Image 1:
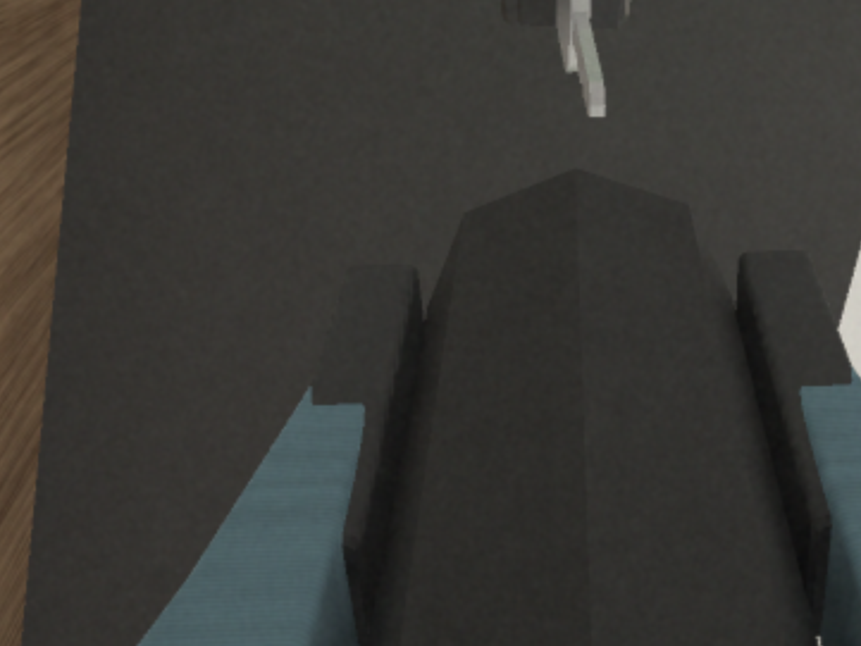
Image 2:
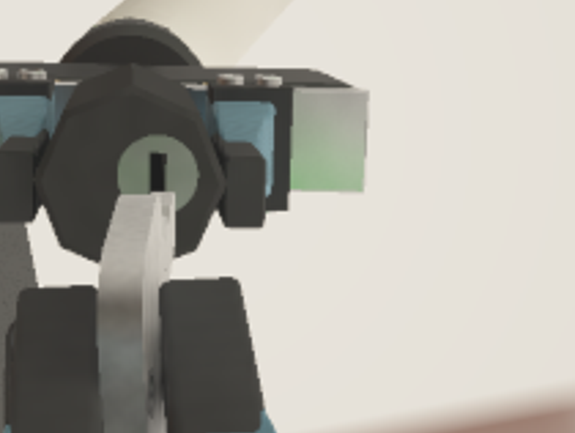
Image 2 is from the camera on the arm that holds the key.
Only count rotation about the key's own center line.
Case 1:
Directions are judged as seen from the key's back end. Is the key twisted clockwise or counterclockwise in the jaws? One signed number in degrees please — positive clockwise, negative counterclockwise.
0.2
